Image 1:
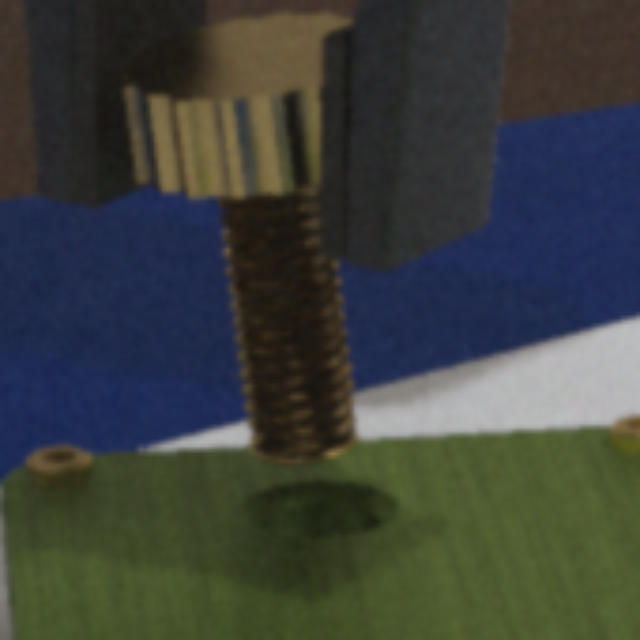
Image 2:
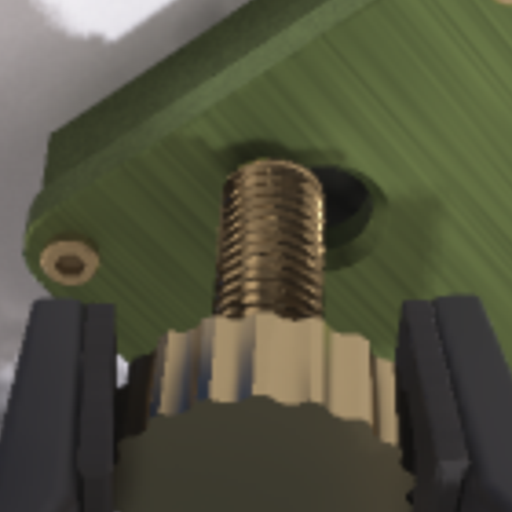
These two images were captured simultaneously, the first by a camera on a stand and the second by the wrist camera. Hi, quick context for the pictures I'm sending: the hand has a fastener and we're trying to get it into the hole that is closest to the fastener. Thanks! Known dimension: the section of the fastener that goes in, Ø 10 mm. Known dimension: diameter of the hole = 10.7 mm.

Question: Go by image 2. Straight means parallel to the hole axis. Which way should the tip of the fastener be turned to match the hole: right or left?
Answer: Left
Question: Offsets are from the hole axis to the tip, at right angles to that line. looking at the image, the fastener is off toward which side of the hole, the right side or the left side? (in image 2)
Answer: the left side
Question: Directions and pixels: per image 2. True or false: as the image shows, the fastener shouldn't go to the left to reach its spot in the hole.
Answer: True
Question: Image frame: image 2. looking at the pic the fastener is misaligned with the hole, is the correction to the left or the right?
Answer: to the right
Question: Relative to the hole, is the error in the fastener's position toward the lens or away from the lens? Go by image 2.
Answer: Toward the lens
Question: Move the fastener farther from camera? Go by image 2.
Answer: Yes
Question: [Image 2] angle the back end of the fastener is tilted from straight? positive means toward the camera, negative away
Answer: -3°
